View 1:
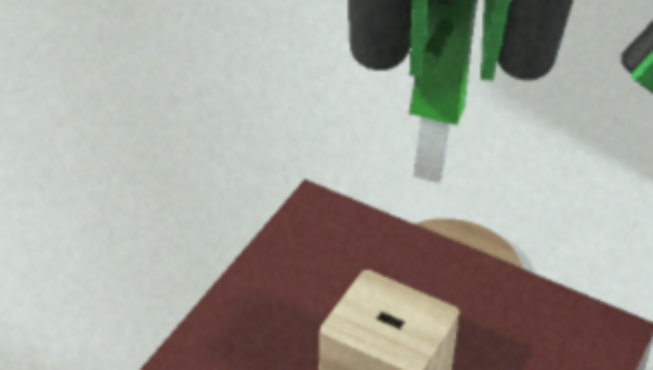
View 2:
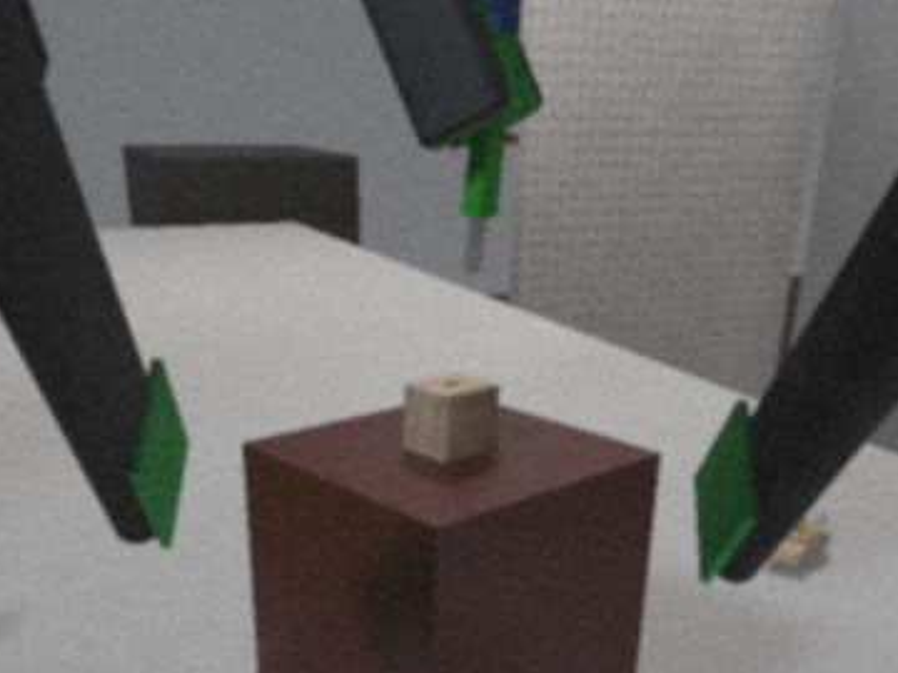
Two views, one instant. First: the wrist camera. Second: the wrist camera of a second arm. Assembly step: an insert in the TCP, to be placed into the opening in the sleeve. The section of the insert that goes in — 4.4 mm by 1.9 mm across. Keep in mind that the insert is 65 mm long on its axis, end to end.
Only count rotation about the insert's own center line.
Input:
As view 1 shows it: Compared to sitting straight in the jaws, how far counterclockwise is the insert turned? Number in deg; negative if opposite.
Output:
-13

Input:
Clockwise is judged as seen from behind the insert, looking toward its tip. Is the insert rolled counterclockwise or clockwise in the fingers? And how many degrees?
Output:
13° clockwise

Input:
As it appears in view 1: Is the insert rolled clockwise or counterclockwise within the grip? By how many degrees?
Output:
13° clockwise
